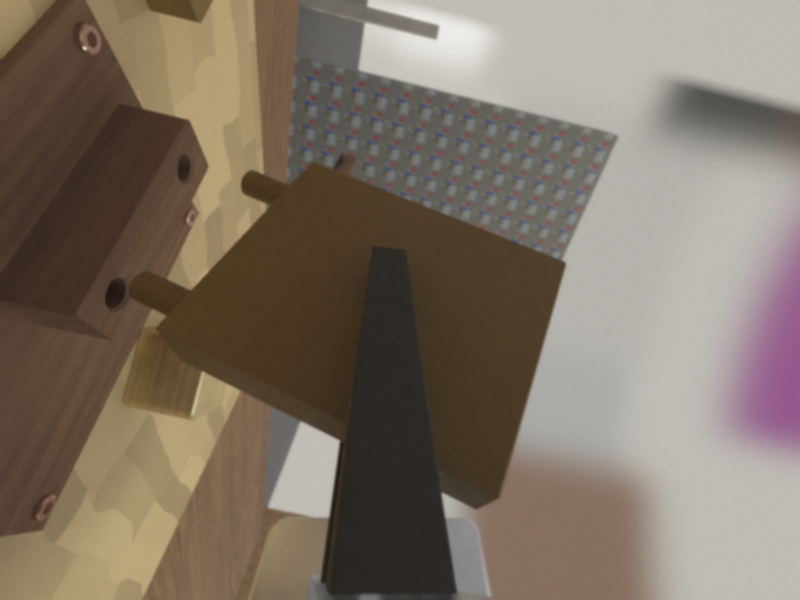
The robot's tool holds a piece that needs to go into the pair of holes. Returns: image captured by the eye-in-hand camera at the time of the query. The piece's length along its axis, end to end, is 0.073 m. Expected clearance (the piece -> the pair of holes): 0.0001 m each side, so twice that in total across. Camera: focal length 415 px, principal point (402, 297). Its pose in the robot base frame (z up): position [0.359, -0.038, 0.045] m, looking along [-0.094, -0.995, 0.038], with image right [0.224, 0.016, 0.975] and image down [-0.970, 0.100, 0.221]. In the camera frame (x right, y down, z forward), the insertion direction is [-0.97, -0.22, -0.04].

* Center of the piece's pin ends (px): (199, 227)
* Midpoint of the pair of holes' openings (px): (155, 226)
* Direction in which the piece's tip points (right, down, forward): [-0.91, -0.40, 0.15]
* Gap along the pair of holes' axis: 11 mm
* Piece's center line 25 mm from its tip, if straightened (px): (315, 254)
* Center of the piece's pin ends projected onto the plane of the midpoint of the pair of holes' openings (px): (149, 216)
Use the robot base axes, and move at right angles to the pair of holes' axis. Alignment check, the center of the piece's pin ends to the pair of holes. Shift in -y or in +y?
-y
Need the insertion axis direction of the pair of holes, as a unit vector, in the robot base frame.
[0.00, 0.00, -1.00]
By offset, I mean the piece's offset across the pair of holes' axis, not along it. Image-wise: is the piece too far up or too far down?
Too far up
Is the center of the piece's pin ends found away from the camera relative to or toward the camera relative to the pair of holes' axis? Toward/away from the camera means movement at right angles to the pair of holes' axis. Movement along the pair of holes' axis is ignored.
Toward
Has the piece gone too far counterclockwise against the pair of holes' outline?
No
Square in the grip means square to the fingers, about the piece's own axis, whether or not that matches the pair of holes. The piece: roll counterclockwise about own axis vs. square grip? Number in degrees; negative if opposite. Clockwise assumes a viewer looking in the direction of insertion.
1.2
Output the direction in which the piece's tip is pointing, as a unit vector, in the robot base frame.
[0.17, -0.20, -0.97]
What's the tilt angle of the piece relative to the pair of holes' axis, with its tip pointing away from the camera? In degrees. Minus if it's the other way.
11.3
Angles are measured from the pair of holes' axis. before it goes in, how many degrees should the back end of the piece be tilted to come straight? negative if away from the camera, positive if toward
-11.3°
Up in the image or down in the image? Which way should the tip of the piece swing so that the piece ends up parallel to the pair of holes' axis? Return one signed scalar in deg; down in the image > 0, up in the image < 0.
10.2
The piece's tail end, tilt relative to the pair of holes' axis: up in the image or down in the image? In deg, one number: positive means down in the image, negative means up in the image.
10.2
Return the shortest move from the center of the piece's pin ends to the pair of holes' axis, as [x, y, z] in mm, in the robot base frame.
[-1.9, -2.6, 0.0]
